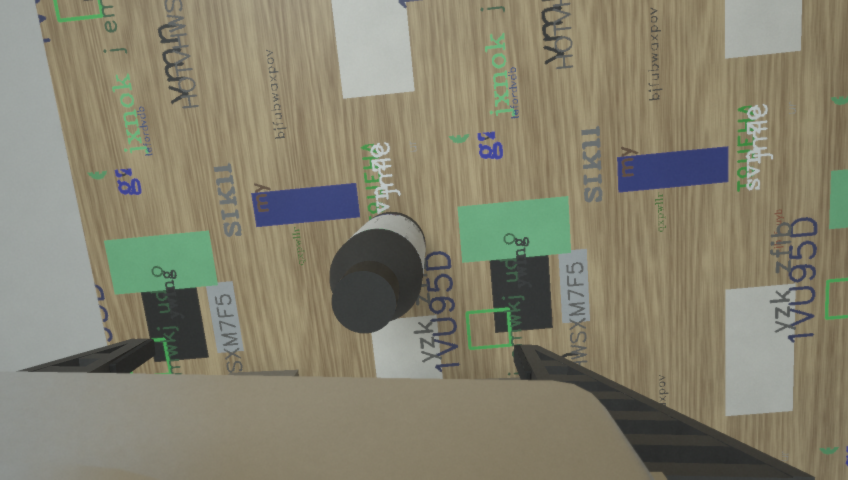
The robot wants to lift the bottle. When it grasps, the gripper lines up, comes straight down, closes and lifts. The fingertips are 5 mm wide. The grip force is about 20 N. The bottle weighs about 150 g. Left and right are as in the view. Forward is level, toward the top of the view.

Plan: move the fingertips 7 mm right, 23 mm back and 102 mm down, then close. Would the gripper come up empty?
Yes.

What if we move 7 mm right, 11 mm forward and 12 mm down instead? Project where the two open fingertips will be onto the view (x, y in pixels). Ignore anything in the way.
(198, 297) and (532, 301)

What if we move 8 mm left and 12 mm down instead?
(150, 331) and (478, 336)

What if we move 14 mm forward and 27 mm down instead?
(199, 272) and (501, 276)
